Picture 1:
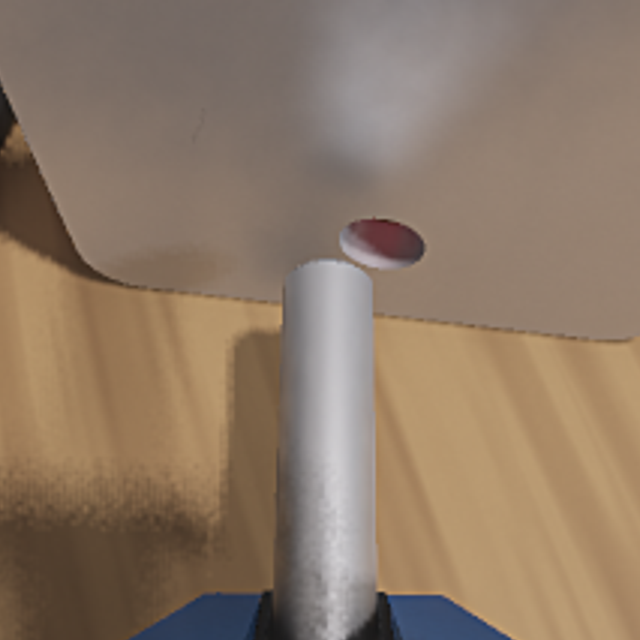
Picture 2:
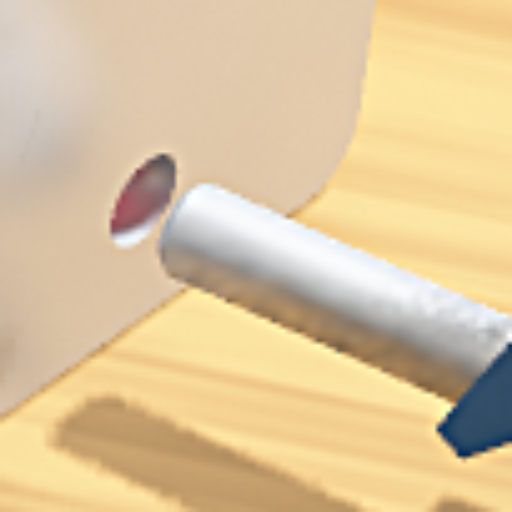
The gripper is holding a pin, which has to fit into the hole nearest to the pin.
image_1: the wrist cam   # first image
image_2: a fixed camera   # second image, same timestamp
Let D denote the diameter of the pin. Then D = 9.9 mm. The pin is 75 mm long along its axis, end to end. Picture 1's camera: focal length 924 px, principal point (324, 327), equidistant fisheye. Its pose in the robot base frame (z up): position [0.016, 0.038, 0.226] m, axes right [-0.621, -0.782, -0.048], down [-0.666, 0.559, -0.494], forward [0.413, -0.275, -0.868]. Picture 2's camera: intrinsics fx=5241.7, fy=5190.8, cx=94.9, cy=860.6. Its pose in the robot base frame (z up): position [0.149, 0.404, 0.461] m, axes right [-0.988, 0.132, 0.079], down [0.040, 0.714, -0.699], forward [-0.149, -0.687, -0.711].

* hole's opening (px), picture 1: (381, 244)
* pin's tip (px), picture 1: (328, 277)
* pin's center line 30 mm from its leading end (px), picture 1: (325, 540)
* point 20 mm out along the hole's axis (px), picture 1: (357, 396)
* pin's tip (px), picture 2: (178, 225)
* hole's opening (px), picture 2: (143, 200)
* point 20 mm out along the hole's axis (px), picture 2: (299, 291)
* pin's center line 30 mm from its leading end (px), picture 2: (444, 344)
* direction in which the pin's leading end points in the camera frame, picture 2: [-0.85, -0.42, 0.31]
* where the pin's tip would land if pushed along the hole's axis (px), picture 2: (115, 188)
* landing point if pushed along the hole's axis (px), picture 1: (339, 219)
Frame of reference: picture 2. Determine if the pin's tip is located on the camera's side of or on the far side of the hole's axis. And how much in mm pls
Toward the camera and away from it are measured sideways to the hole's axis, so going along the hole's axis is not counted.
camera's side, 7 mm
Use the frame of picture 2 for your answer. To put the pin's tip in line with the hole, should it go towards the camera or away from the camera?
away
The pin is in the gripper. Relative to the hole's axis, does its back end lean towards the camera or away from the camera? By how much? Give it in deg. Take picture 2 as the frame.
away, 6 degrees
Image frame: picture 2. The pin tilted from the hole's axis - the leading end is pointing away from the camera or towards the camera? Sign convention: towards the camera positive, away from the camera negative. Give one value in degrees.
6
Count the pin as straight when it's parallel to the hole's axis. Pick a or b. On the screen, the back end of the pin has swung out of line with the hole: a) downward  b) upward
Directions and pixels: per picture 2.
b
